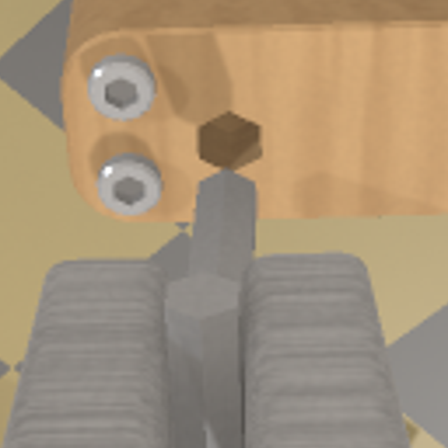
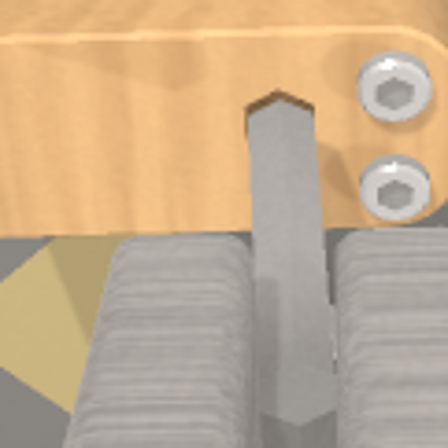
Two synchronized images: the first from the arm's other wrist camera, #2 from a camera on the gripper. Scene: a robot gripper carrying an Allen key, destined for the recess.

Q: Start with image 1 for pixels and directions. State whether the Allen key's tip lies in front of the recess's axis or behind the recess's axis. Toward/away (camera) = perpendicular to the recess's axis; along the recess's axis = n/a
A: behind

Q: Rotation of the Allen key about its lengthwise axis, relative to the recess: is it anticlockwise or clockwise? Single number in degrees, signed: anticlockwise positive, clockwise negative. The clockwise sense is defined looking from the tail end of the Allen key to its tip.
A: 0

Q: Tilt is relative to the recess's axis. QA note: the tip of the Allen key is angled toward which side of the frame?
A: Right

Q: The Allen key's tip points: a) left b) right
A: b

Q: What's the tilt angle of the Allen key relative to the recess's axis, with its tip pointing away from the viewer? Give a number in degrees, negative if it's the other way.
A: 2

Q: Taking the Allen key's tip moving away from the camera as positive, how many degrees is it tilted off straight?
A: 2°
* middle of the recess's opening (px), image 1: (229, 142)
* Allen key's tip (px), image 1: (227, 194)
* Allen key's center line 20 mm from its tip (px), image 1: (216, 323)
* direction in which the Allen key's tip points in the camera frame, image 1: [0.04, -0.60, 0.80]
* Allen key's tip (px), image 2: (281, 127)
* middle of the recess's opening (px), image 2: (279, 122)
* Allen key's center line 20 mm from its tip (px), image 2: (291, 298)
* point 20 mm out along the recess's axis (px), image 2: (277, 279)
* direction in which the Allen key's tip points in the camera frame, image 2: [-0.06, -0.70, 0.72]
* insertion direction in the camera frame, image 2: [-0.01, -0.67, 0.74]
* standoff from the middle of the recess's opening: 4.4 mm
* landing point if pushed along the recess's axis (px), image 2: (281, 95)
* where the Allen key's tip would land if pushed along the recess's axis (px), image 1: (227, 168)

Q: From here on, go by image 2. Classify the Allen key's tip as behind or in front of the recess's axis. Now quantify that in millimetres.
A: 2.7 mm in front

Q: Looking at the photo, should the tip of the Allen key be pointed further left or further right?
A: It should be pointed further right.
